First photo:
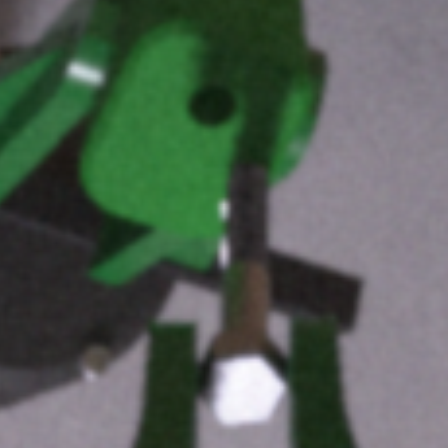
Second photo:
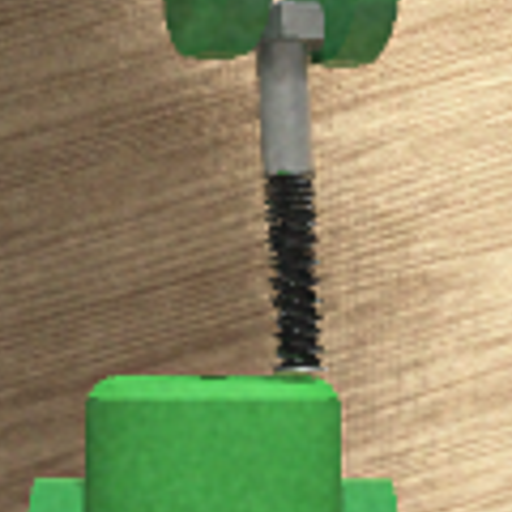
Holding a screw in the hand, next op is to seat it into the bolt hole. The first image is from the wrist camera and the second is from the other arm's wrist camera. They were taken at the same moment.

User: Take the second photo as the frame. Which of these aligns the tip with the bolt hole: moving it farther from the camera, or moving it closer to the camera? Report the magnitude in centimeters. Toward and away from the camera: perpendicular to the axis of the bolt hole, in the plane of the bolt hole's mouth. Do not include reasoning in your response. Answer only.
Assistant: Farther, 0.69 cm
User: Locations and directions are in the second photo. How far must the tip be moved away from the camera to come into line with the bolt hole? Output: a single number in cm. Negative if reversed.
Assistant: 0.69
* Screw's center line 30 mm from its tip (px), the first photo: (242,378)
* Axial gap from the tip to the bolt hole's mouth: 0.06 cm
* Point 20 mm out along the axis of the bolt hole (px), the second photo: (214,149)
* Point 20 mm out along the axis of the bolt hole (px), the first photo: (209,231)
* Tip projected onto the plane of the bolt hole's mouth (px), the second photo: (300,380)
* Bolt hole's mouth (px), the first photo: (212,106)
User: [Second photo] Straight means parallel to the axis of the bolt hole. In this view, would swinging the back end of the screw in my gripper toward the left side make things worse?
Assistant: Yes
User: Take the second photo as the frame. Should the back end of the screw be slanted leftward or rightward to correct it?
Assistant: It should be slanted rightward.
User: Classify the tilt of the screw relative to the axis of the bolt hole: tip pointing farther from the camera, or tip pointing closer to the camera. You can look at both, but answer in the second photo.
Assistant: Closer
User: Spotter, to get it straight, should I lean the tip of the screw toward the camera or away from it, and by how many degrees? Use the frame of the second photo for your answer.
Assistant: Away from the camera, 2°
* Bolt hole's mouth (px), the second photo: (214,377)
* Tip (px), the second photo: (300,372)
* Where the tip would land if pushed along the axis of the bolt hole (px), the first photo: (247,176)
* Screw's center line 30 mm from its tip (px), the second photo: (280,26)
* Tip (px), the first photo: (247,180)
